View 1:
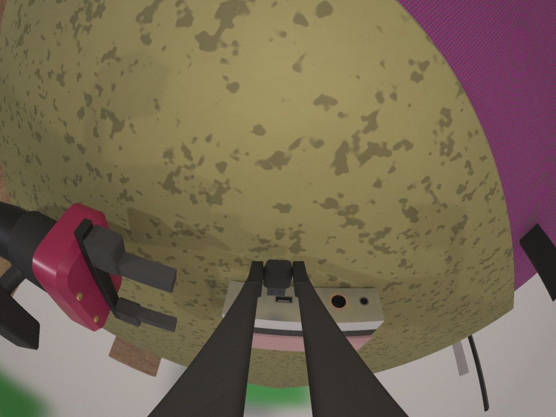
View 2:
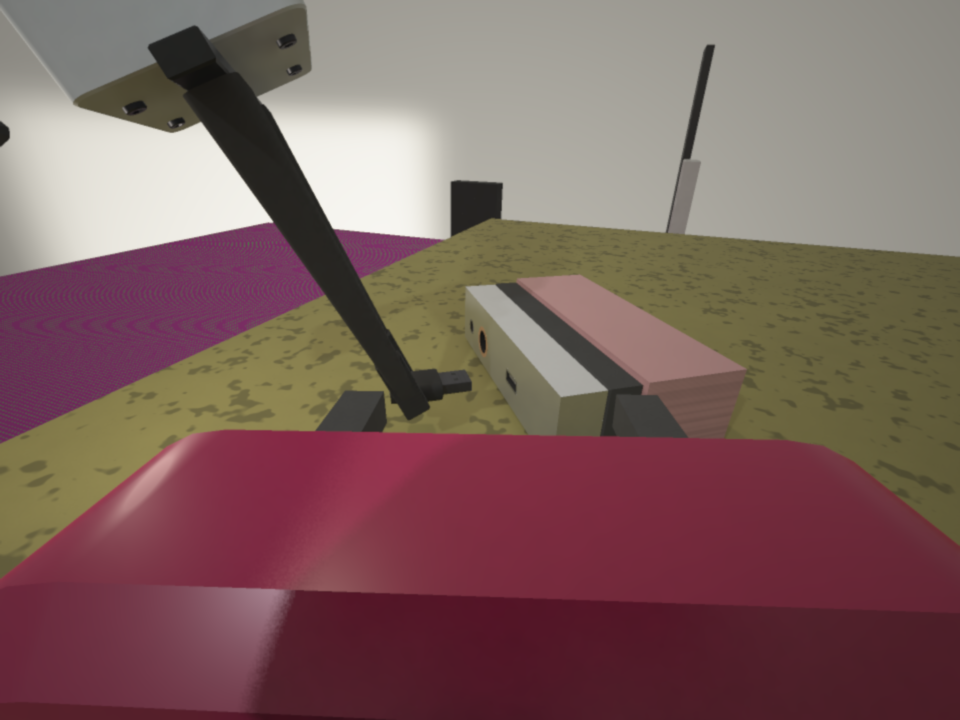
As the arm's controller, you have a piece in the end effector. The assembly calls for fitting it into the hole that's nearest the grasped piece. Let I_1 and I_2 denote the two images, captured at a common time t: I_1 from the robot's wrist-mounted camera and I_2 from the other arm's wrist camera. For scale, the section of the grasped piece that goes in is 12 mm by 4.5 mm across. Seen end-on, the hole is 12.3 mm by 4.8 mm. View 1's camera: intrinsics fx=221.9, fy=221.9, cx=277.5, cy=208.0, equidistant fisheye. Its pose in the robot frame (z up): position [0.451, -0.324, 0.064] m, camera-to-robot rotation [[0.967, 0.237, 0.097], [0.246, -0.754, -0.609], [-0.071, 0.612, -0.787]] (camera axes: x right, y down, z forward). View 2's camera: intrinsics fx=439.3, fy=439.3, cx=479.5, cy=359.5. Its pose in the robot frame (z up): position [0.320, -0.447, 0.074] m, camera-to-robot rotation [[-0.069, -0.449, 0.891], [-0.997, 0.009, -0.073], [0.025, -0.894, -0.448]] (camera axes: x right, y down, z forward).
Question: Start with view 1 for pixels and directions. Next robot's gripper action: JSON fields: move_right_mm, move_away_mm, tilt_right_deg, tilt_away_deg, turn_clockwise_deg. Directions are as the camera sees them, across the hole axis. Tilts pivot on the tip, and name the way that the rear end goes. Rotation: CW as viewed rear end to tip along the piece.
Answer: {"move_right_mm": 6.3, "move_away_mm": 7.1, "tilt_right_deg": -2, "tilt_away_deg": -1, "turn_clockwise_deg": 4}
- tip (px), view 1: [275, 293]
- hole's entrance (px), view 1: [283, 299]
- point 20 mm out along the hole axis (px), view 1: [285, 286]
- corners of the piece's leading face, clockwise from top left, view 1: [267, 290], [284, 290], [284, 296], [266, 295]
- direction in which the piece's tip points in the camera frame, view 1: [-0.06, 0.80, 0.60]
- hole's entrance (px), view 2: [511, 381]
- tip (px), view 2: [468, 379]
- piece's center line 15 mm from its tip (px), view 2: [432, 384]
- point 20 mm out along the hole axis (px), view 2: [467, 386]
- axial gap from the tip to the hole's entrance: 21.2 mm
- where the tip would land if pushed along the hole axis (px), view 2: [517, 374]
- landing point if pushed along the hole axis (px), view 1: [275, 306]
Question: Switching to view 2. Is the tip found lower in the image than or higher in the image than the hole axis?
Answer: higher
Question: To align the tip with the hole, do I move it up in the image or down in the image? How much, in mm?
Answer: down, 2.8 mm
